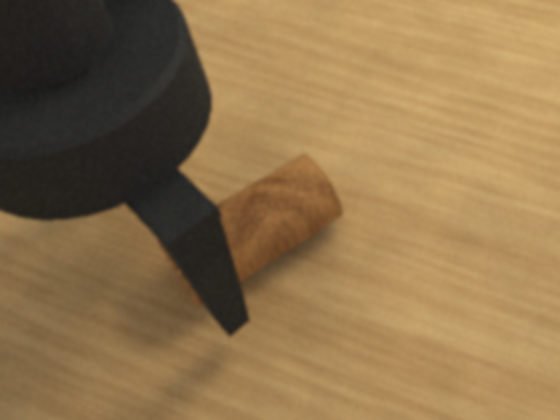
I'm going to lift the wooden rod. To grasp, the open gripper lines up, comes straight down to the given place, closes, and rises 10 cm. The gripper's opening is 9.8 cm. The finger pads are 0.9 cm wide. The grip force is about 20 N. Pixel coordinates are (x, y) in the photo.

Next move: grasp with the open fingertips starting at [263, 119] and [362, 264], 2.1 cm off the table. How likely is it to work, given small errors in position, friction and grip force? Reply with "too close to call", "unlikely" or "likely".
too close to call
